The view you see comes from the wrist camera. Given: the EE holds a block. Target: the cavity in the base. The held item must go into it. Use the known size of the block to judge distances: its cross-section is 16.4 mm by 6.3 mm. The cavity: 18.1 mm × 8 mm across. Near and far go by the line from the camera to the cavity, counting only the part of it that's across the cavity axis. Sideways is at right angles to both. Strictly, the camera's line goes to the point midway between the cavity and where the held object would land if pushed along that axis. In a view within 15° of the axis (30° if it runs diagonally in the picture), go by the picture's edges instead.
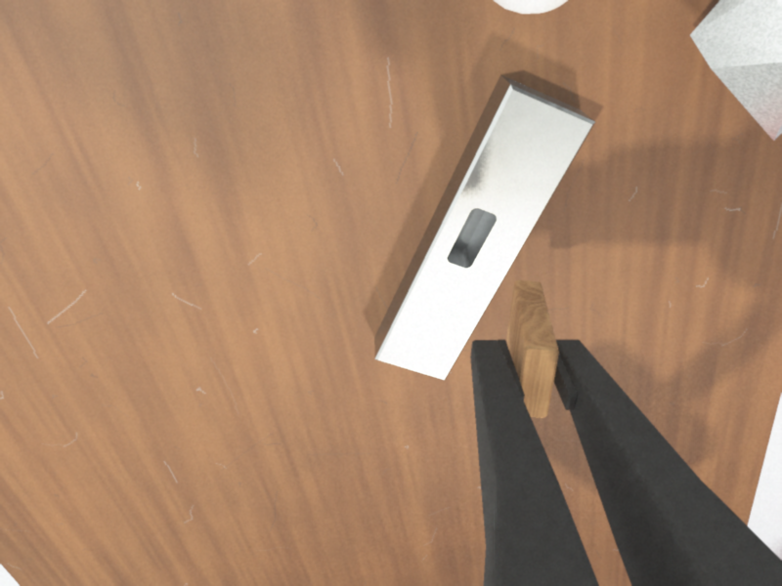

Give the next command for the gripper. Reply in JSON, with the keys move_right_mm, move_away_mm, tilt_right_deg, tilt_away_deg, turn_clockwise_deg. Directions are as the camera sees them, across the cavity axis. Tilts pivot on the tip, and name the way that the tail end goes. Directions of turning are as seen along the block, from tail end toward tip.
{"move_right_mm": -5.5, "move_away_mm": -7.2, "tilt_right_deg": 6, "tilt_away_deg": 8, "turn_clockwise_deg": 21}
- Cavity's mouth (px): (471, 239)
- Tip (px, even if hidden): (523, 311)
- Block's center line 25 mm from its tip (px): (534, 371)
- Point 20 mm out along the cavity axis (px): (484, 275)
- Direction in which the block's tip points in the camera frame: [0.12, -0.45, 0.89]
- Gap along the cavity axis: 30 mm
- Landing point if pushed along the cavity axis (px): (498, 252)
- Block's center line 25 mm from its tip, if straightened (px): (553, 380)
